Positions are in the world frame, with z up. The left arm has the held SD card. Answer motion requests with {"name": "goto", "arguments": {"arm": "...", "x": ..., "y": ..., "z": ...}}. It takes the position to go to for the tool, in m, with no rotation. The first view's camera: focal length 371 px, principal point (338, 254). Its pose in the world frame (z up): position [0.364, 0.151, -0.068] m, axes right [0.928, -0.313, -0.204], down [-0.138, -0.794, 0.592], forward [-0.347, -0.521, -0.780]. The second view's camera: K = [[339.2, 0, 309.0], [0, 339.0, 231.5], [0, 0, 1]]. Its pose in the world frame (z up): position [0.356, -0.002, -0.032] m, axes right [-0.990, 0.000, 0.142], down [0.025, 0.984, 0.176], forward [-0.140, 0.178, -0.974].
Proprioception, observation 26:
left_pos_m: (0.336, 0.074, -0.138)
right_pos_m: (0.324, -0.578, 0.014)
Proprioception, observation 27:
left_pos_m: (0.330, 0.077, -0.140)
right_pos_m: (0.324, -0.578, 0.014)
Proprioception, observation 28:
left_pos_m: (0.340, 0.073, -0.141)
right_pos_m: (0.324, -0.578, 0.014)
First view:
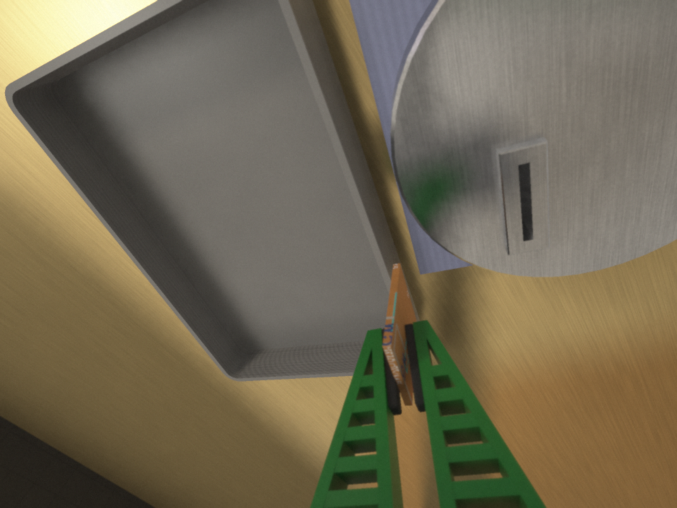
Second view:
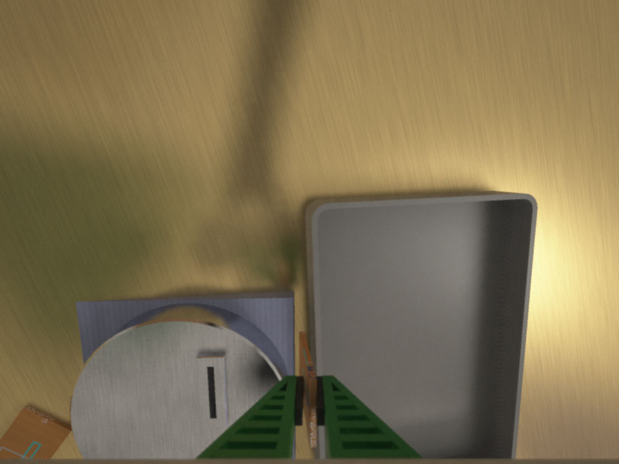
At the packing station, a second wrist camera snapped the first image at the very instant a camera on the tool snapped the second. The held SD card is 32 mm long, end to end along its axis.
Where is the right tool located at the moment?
(0.324, -0.578, 0.014)

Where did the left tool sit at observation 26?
(0.336, 0.074, -0.138)
